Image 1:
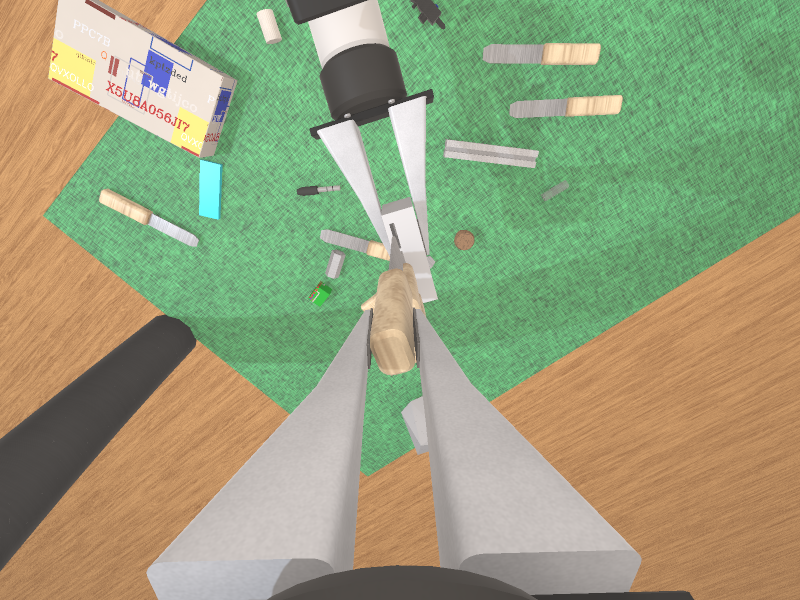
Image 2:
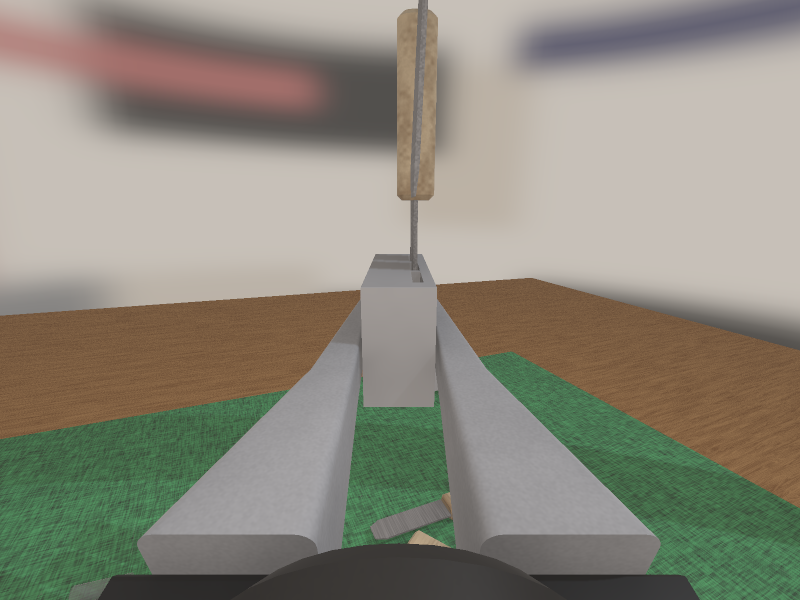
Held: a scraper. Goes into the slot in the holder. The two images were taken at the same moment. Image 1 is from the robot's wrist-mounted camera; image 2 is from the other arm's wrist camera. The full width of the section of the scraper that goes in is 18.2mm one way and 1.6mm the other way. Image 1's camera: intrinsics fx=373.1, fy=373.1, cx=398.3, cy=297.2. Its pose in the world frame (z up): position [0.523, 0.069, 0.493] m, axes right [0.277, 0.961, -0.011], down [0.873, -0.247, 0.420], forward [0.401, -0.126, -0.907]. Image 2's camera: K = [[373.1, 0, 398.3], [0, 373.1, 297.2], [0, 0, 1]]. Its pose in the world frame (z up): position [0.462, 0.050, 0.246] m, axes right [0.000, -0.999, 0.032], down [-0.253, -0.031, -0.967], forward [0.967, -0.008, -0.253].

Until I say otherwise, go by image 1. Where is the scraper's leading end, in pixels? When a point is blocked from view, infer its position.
[397, 245]
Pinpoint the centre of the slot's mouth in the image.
[395, 236]
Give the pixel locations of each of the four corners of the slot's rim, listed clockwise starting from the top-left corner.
[389, 224], [393, 222], [401, 248], [396, 249]
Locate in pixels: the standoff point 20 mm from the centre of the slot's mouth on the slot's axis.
[395, 243]
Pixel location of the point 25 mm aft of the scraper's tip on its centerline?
[397, 257]
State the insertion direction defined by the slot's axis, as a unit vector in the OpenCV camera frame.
[-0.02, -0.42, 0.91]
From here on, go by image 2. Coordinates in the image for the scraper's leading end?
[413, 196]
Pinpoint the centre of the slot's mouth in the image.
[416, 276]
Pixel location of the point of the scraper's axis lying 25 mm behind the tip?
[417, 116]
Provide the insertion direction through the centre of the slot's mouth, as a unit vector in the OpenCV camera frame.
[0.00, 0.97, 0.25]
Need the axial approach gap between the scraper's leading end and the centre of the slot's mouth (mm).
27.8
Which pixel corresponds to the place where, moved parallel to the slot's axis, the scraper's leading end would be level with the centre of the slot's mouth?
[412, 277]
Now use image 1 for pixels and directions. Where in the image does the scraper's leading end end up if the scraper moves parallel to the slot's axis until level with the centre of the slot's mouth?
[397, 234]
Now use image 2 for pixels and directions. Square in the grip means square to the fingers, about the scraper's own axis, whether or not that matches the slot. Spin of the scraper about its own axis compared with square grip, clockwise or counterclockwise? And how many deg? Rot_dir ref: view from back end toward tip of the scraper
18 degrees counterclockwise
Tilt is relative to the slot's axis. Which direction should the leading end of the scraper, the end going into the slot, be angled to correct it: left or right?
right
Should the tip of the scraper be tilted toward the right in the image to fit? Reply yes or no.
yes
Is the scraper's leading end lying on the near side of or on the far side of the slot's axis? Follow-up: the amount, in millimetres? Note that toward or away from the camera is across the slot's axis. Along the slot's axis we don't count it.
1.0 mm to the near side
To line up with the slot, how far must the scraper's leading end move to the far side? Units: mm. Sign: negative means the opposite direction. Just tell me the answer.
+1.0
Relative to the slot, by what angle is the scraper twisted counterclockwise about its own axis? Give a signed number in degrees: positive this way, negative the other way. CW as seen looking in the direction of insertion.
+2
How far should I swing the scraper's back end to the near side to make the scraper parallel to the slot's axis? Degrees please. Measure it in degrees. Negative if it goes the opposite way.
+1
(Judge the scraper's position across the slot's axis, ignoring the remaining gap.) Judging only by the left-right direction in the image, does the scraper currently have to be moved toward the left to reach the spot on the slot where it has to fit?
No
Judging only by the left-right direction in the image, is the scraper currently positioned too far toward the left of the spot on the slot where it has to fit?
Yes
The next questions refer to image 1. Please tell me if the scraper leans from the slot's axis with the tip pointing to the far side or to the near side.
Near side
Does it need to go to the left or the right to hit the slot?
left
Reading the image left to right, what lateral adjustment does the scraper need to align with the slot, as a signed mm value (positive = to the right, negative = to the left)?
-1.3 mm
